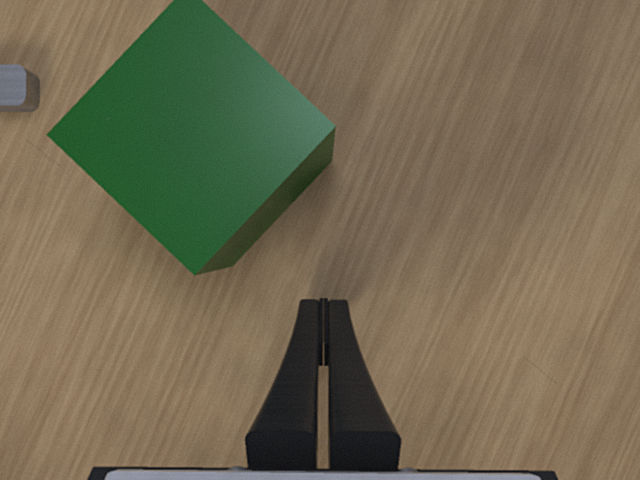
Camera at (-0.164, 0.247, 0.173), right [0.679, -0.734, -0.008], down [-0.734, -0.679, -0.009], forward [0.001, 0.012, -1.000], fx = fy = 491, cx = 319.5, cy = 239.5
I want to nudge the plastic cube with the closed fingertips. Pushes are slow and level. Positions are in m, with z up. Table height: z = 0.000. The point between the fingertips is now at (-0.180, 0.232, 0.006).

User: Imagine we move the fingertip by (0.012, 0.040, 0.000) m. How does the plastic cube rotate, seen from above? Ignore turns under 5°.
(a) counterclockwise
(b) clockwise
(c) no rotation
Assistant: c

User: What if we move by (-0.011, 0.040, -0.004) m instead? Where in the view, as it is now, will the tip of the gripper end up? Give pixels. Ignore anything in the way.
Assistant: (218, 253)
